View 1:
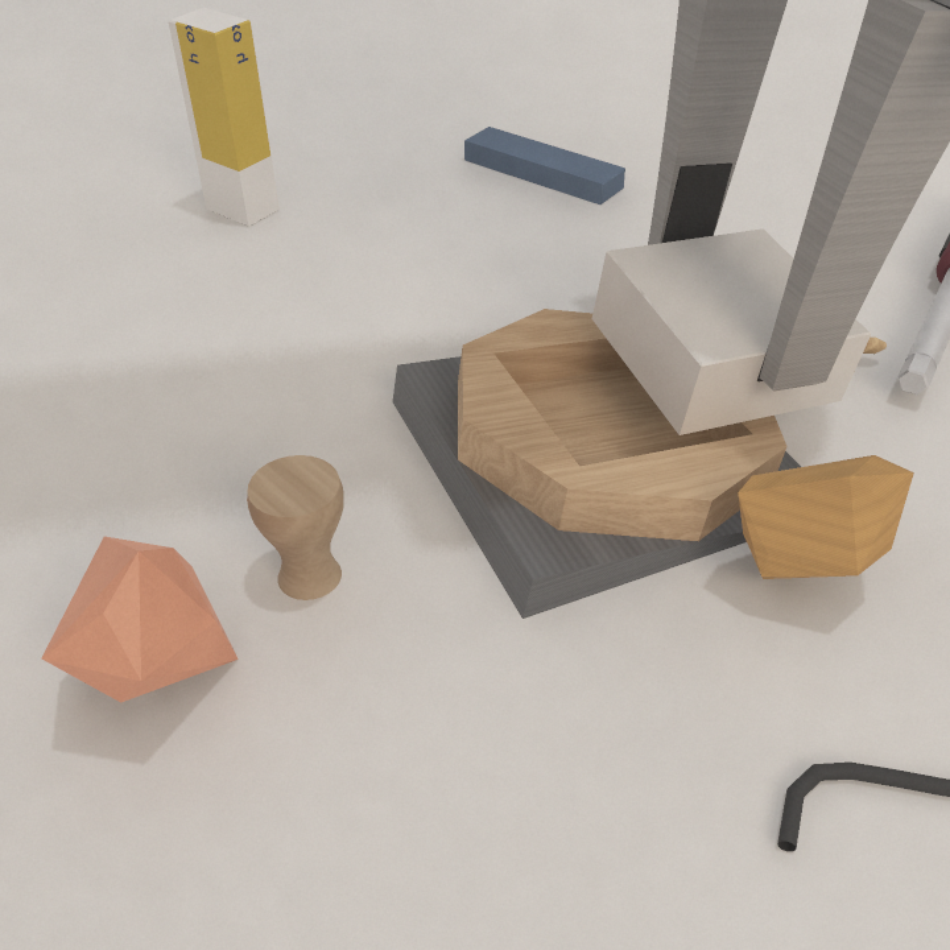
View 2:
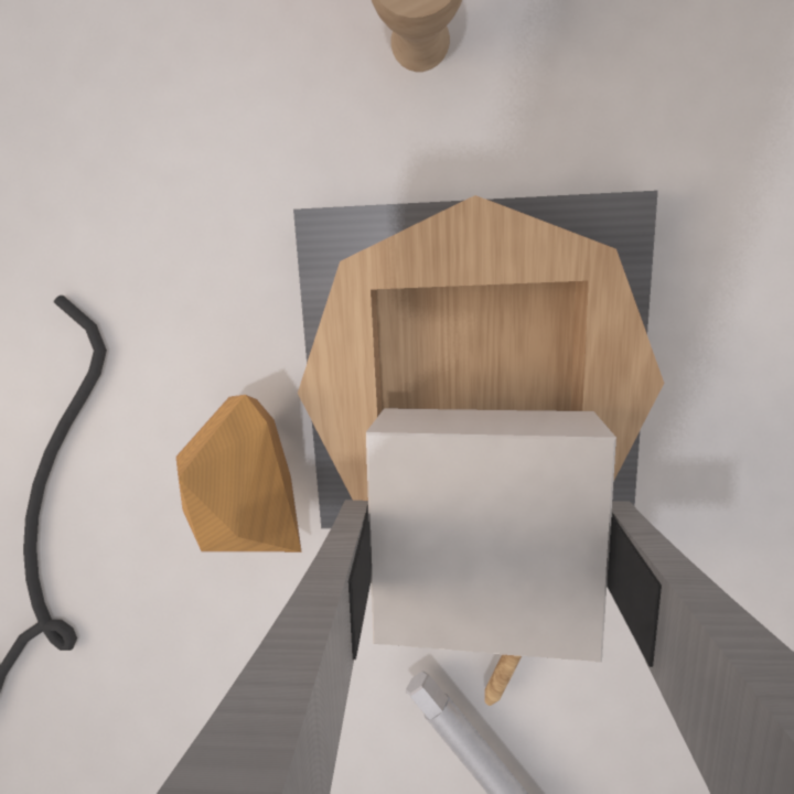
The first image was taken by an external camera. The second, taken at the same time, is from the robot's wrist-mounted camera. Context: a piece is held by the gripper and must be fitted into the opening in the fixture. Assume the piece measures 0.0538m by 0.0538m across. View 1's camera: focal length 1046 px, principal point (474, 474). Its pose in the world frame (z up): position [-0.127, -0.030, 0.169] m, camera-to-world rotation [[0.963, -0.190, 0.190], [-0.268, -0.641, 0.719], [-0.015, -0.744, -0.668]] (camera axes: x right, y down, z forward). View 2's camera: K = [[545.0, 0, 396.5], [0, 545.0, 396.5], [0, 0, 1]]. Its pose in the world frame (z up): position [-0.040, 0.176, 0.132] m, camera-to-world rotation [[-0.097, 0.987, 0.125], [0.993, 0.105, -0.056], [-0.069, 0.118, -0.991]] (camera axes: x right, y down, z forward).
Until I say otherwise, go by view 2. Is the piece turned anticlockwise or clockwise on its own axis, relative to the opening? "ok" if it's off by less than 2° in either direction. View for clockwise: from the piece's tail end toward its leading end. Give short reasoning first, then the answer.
Across its leading end, its midline runs from (387, 502) to (588, 510)
Matched to the opening, that would run from (387, 503) to (588, 508)
So it's rolled about 1° clockwise
Final answer: ok

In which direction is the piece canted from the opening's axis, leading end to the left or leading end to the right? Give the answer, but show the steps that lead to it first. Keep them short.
Leading end at (484, 506)
20 mm back along its center line: (485, 540)
If it were straight, that would be at (492, 544)
The difference has a component of 6.1 px to the left
At about 4.26 px/mm, that's 6.1 / 4.26 = 1.4 mm
Its tail end leans asin(1.4 / 20) = 4° that way, so its leading end points to the right
Final answer: right

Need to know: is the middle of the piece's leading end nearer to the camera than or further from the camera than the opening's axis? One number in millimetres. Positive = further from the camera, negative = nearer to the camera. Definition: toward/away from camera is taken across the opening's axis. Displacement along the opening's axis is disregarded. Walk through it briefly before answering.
View 2: leading end at (484, 506), opening at (478, 390)
View 1: leading end at (712, 360), opening at (619, 392)
Let g be the gap along the axis, d the offset away from view 2's camera, and s the offset to the right in view 2
s ≈ -5.9 mm
In view 2 it looks 30.5 mm out along the axis: 0.26 g + 0.96 d + 0.07 s = 30.5
In view 1 it looks 15.4 mm out along the axis: 0.84 g + 0.41 d + 0.35 s = 15.4
Solving: g = 5.8 mm, d = 30.6 mm
Final answer: 30.6

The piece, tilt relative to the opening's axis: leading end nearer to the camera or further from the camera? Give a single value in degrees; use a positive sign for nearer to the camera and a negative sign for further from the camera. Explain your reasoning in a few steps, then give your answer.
Leading end at (484, 506)
20 mm back along its center line: (485, 540)
If it were straight, that would be at (492, 544)
The difference has a component of 5.7 px nearer to the camera
At about 3.83 px/mm, that's 5.7 / 3.83 = 1.5 mm
Its tail end leans asin(1.5 / 20) = 4° that way, so its leading end points further from the camera
Final answer: -4

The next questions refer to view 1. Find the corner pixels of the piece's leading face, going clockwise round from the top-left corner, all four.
(591, 320), (741, 295), (840, 402), (678, 436)

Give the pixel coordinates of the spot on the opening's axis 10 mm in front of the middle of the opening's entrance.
(626, 363)

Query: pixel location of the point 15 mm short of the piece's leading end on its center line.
(726, 318)

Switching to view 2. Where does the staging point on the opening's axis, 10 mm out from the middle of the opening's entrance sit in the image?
(481, 399)

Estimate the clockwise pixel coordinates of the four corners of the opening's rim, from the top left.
(370, 289), (588, 280), (579, 483), (381, 486)

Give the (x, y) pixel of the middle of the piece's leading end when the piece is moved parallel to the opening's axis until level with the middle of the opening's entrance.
(482, 497)

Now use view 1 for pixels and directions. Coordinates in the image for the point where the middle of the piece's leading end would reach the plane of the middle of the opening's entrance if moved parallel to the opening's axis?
(707, 376)
